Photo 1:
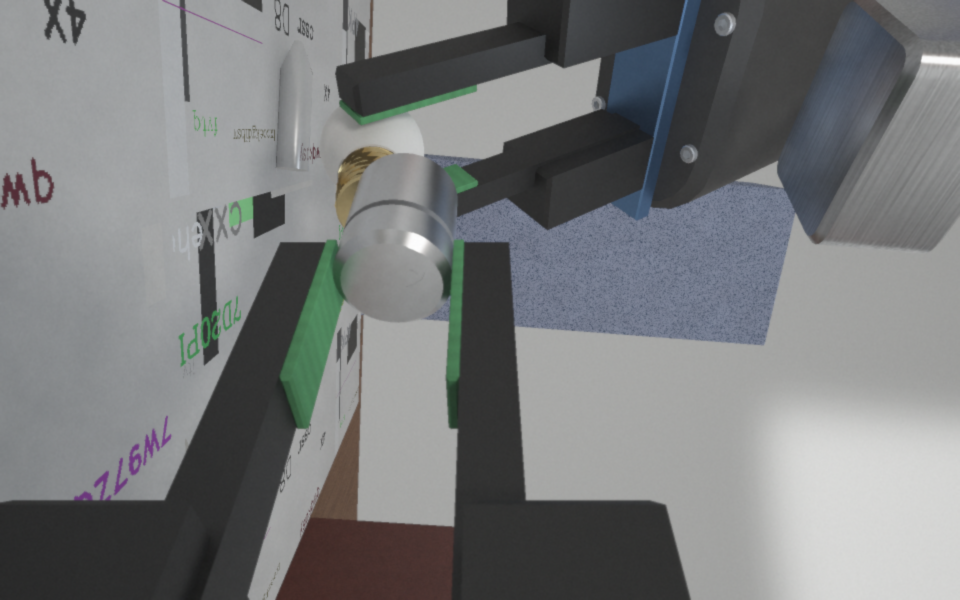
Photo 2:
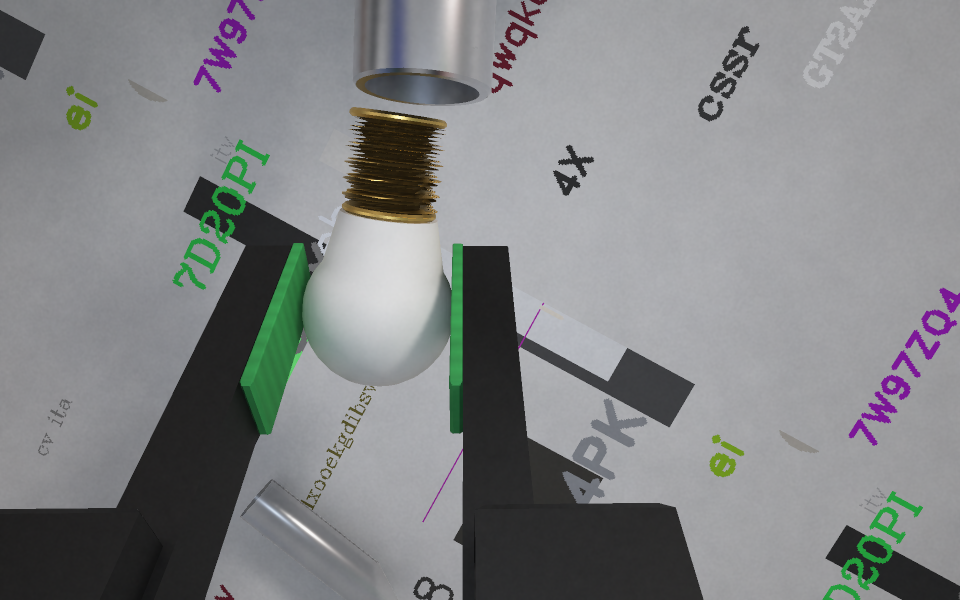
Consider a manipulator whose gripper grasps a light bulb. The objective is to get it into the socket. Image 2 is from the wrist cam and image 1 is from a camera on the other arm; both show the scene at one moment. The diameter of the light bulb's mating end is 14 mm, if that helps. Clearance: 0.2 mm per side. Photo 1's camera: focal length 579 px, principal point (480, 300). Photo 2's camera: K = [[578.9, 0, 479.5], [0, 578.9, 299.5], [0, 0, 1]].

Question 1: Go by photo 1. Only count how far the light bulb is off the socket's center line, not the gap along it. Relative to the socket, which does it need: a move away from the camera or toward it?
toward
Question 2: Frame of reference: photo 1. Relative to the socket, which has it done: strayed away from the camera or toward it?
away
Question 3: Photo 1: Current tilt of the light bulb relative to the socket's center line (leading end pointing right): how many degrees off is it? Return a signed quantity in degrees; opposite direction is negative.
+7
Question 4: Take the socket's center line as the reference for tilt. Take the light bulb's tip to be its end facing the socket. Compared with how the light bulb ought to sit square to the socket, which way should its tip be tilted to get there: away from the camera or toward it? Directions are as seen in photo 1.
Away from the camera
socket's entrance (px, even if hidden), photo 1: (407, 197)
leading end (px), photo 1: (373, 210)
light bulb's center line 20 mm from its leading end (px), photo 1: (373, 165)
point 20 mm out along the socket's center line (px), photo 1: (417, 145)
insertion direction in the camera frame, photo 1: [0.00, 0.66, -0.76]
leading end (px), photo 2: (399, 114)
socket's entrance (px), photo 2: (422, 91)
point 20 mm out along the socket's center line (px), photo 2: (415, 249)
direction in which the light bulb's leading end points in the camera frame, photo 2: [0.14, -0.96, -0.26]
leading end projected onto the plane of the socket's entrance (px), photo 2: (399, 101)
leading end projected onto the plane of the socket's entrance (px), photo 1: (372, 215)
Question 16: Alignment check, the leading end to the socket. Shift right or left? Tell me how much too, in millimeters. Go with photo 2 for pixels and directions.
right, 2.9 mm
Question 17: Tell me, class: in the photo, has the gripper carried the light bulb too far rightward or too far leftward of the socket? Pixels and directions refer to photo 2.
It has carried it too far leftward.
